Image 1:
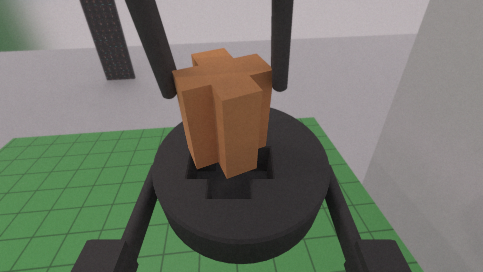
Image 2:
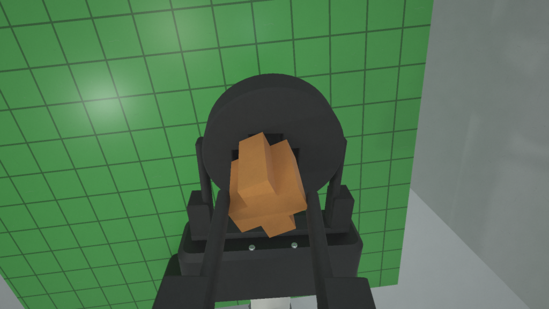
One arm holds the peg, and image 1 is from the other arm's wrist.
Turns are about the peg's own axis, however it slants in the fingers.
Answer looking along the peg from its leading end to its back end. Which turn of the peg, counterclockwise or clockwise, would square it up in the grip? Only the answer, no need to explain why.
counterclockwise
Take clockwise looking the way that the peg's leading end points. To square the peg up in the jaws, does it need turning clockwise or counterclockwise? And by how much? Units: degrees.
clockwise, 24 degrees
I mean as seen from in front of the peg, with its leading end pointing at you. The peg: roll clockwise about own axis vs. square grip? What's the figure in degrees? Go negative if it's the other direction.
24
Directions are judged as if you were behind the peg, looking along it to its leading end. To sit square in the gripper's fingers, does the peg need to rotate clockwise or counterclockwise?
clockwise
